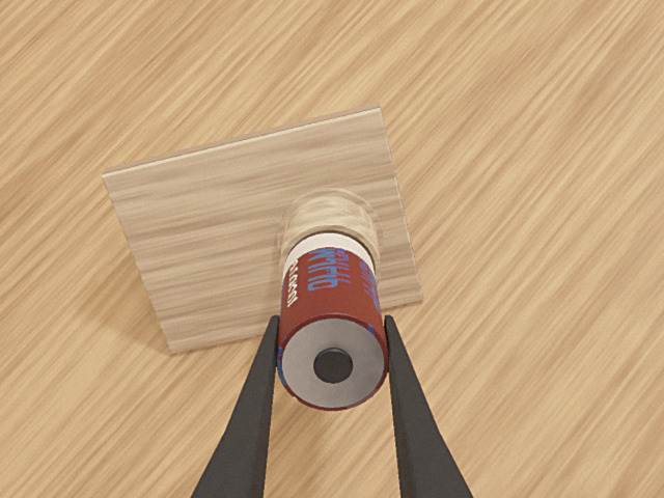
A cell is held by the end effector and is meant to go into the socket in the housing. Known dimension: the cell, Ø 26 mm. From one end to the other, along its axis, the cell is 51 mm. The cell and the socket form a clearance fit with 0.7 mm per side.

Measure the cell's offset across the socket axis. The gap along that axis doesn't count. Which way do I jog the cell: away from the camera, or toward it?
away
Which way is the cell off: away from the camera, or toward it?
toward
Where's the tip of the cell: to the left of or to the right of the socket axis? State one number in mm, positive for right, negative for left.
0
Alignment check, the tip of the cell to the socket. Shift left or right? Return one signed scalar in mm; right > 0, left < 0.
0
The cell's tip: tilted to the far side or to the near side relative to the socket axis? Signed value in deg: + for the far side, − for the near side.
3
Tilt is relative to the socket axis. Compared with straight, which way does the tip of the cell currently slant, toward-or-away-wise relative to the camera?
Away from the camera
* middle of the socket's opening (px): (329, 271)
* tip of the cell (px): (328, 274)
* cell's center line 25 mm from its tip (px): (330, 314)
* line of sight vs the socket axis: 27 deg
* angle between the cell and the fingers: 2 deg
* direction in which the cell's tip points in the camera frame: [-0.02, -0.38, 0.92]
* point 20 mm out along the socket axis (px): (329, 304)
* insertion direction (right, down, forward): [0.00, -0.43, 0.90]
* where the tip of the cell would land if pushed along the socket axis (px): (328, 259)
